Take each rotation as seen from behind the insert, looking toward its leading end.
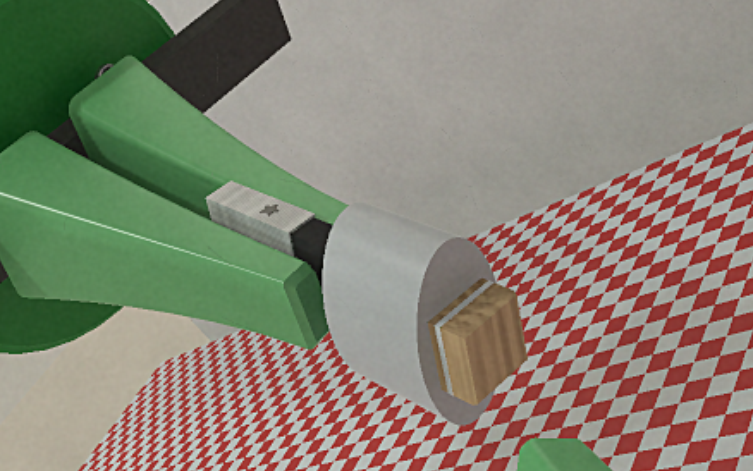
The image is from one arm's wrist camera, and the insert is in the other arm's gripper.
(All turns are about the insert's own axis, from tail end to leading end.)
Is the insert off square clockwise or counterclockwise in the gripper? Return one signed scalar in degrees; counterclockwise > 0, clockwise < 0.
+7
